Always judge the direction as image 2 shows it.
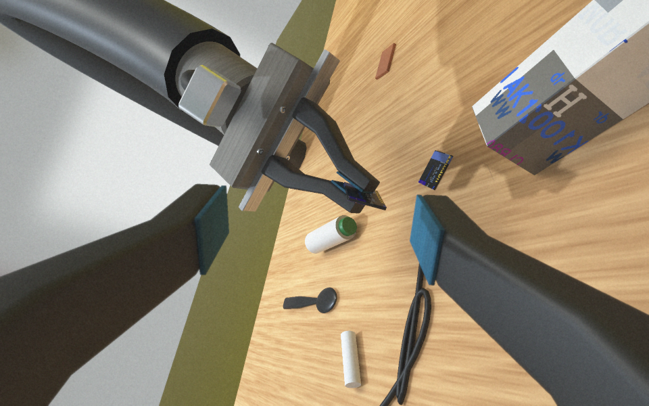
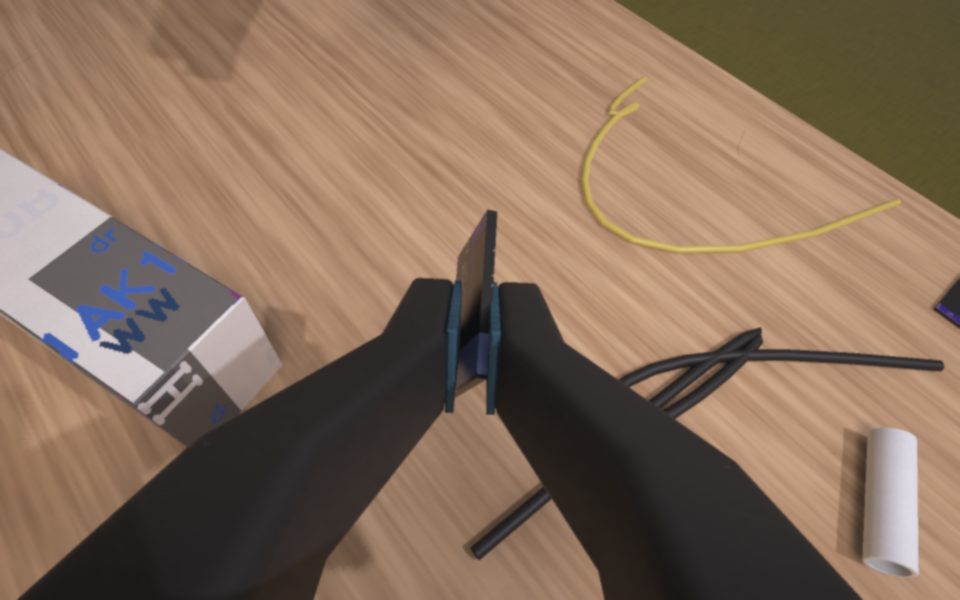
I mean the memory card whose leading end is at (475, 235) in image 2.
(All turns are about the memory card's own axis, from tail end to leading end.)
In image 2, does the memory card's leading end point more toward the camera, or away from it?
Away

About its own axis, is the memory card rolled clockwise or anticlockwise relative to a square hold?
Clockwise

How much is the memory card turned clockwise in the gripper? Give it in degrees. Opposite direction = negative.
14
